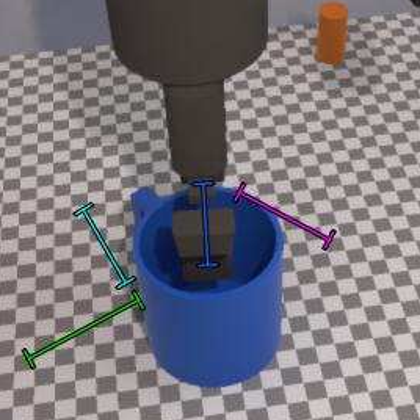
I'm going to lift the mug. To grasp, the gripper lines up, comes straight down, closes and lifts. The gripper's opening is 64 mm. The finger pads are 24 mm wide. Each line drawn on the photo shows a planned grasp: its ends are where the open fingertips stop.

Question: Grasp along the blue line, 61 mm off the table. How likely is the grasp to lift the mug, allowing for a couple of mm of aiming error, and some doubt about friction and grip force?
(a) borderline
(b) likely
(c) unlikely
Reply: b
